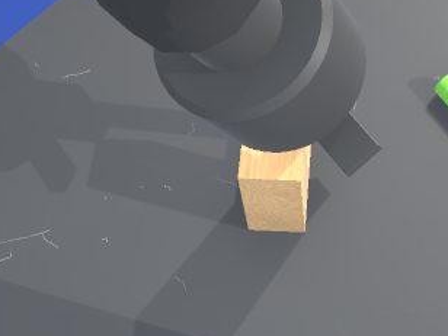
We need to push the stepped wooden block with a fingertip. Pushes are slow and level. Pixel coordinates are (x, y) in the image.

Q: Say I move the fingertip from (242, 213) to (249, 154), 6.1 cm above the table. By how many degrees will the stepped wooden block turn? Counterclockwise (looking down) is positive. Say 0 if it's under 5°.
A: -28
